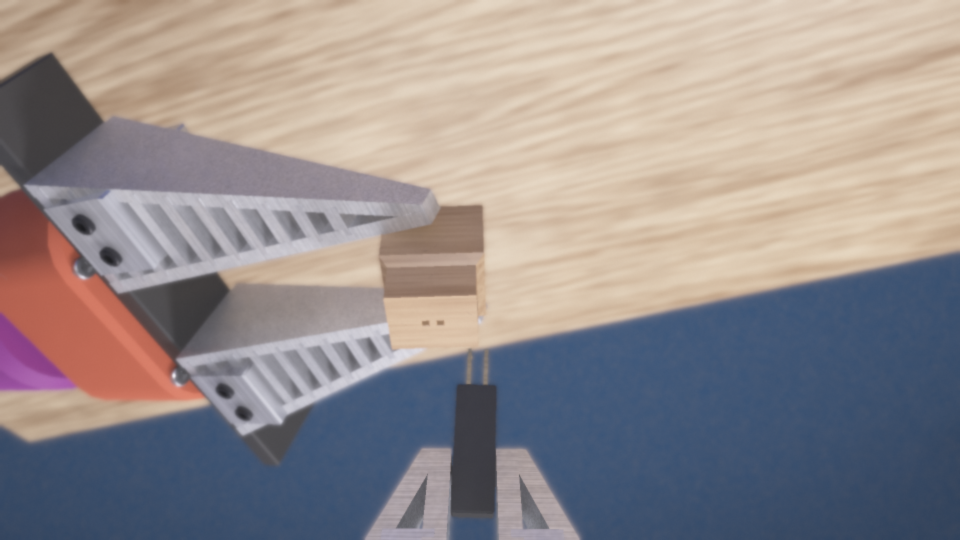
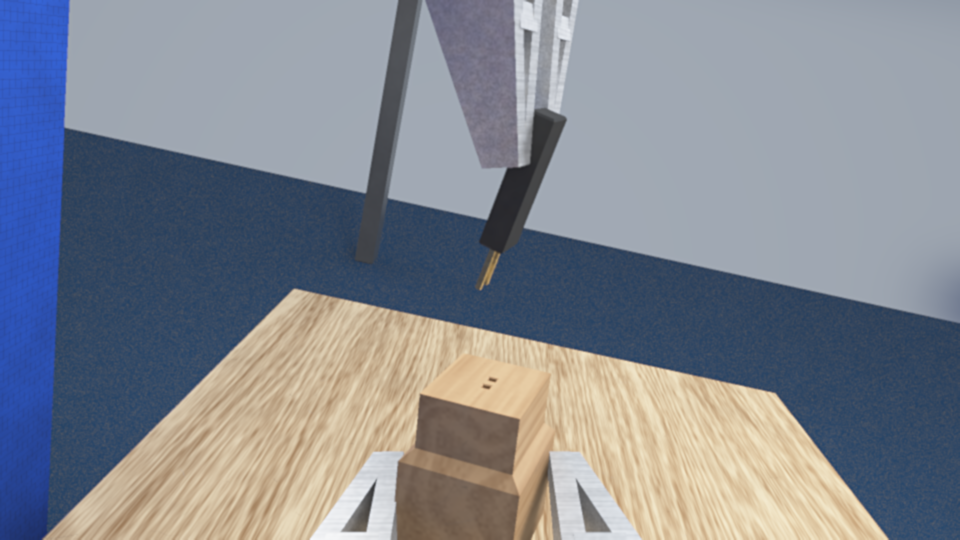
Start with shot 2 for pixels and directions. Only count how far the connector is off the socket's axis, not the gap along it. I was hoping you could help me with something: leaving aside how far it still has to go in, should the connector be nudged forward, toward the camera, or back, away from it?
forward
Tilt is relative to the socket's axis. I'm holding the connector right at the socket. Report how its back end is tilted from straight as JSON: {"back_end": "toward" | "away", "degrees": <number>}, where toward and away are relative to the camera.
{"back_end": "toward", "degrees": 7}
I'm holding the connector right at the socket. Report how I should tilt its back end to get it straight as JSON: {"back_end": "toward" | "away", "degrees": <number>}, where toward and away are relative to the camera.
{"back_end": "away", "degrees": 7}
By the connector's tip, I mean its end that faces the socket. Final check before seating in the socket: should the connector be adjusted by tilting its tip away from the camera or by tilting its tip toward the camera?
It should be adjusted by tilting its tip 7° toward the camera.
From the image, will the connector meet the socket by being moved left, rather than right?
No
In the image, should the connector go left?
No
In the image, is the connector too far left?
Yes
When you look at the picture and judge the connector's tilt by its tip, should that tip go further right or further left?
The tip should go further right.
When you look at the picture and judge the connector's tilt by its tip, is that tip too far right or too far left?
The tip is too far left.
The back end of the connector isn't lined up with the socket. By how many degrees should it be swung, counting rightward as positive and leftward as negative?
-14°
